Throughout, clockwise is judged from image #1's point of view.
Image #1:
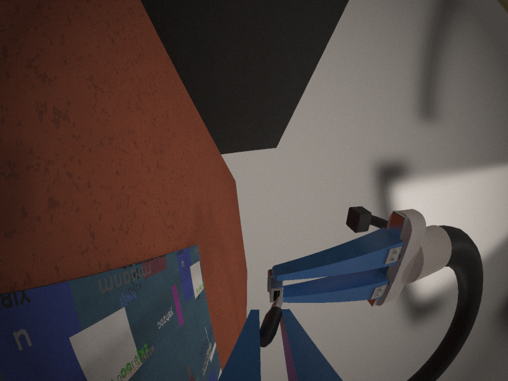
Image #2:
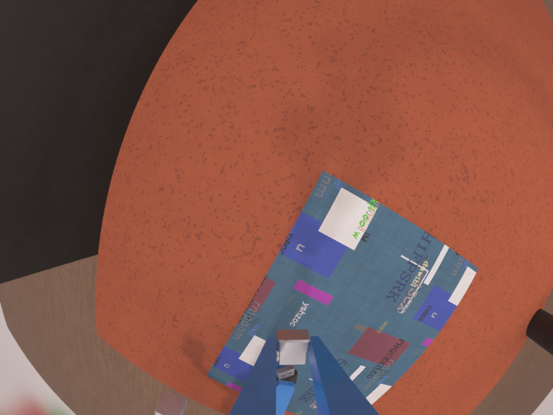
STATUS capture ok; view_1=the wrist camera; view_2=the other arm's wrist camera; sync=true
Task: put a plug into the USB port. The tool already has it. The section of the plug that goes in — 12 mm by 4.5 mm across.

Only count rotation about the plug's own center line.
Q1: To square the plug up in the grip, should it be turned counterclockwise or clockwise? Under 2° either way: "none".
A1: counterclockwise
